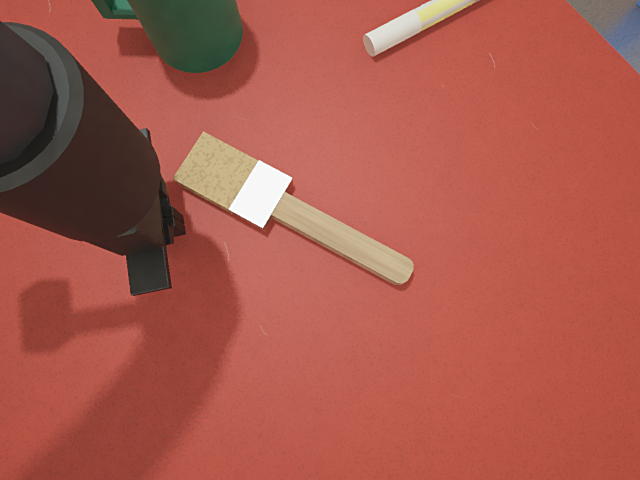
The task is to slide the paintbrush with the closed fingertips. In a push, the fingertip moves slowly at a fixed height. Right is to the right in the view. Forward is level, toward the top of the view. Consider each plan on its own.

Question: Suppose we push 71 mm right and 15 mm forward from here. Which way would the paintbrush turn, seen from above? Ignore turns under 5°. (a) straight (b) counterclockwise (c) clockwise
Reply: c

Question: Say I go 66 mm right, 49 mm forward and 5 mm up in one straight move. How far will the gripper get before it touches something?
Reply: About 19 mm

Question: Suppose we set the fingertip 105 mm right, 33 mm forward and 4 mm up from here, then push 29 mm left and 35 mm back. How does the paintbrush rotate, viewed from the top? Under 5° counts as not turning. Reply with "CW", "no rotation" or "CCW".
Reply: CW

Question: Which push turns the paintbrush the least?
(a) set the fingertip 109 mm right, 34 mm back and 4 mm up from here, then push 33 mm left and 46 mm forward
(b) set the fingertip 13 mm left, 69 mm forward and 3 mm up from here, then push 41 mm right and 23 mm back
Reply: (b)

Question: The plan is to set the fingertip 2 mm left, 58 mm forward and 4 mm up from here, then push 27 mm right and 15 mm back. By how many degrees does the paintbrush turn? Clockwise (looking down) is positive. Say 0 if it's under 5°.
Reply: 0

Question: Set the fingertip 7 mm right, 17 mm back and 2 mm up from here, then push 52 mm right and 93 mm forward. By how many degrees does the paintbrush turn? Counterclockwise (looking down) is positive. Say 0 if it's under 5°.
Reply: -42

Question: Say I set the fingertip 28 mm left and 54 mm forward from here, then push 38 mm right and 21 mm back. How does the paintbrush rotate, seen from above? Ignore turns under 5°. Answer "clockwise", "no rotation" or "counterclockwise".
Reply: no rotation

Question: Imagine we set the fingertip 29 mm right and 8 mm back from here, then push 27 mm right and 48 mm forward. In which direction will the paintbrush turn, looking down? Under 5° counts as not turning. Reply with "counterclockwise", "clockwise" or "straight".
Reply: clockwise
